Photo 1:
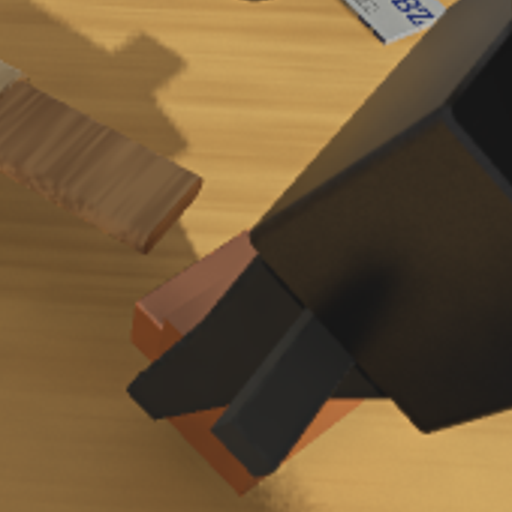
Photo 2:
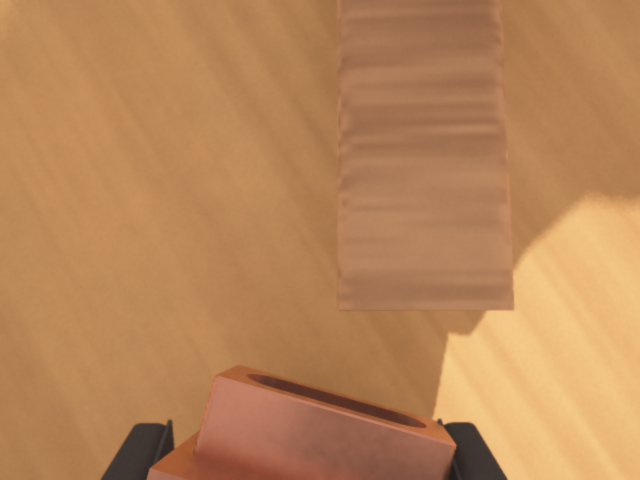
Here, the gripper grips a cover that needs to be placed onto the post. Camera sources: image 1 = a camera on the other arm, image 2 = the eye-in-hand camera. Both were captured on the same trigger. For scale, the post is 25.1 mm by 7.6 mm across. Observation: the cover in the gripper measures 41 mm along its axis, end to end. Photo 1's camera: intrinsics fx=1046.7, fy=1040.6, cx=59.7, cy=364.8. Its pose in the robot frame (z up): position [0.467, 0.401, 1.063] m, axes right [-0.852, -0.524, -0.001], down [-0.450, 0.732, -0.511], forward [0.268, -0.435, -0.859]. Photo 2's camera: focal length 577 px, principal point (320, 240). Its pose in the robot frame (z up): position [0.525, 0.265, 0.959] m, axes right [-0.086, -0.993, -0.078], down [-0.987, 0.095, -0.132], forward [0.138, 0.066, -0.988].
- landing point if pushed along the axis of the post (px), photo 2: (335, 310)
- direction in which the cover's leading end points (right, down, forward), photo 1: [-0.62, -0.68, 0.40]
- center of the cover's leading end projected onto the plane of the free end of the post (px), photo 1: (141, 256)
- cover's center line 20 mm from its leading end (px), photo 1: (251, 344)
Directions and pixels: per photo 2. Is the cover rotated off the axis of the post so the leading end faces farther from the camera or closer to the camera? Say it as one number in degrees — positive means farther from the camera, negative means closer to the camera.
-0.1
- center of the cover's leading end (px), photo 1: (189, 284)
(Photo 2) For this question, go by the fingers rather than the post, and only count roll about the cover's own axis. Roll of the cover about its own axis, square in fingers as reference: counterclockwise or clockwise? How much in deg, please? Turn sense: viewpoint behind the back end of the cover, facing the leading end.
5.0 degrees counterclockwise
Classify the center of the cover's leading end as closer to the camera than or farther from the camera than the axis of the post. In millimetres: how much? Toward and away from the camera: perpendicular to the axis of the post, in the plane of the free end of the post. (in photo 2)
1.3 mm farther
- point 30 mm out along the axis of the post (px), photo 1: (286, 278)
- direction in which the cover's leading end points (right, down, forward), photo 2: [0.26, -0.96, 0.10]
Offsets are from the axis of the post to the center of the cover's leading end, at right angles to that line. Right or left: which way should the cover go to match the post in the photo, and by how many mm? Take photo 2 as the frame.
Right, 13.0 mm
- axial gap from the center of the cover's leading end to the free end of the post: 13.0 mm
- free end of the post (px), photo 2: (424, 310)
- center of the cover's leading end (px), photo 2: (335, 399)
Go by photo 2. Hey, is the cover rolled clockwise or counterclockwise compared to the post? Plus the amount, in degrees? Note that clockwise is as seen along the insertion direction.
1.1 degrees clockwise
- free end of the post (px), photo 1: (173, 215)
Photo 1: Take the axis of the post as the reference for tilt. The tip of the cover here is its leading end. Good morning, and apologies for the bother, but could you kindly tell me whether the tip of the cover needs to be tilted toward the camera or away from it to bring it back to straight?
Toward
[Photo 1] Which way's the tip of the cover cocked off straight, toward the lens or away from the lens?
Away
